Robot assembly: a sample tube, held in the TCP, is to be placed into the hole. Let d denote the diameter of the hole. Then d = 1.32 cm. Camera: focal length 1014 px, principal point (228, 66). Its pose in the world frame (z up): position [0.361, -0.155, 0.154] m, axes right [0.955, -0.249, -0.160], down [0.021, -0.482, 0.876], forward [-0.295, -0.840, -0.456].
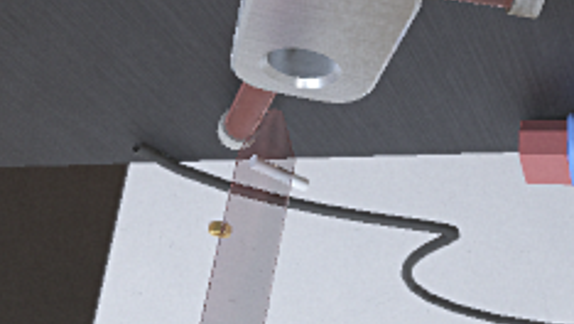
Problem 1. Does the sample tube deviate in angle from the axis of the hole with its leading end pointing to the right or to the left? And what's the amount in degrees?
Right, 2.5 degrees
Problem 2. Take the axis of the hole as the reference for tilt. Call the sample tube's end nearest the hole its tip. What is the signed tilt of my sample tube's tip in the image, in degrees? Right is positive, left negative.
2.5°
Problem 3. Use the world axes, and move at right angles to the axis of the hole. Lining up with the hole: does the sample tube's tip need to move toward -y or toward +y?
+y
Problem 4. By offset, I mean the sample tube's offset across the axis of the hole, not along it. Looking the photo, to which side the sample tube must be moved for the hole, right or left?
Right
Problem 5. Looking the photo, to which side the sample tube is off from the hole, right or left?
Left
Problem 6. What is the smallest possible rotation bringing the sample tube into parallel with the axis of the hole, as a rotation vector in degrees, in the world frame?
[5, 1, 0]
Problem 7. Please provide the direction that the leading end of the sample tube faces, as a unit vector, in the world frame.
[0.02, -0.09, -1.00]
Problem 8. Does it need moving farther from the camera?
No.
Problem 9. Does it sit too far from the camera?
Yes.
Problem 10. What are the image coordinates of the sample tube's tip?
(276, 112)
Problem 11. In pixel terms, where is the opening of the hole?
(299, 68)
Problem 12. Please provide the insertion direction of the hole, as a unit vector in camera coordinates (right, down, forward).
[0.16, -0.88, 0.46]
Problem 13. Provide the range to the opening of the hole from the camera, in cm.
19.6 cm
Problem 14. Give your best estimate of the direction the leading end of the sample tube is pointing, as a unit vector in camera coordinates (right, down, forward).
[0.20, -0.83, 0.52]
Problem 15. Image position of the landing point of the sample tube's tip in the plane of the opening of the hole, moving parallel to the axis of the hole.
(279, 93)
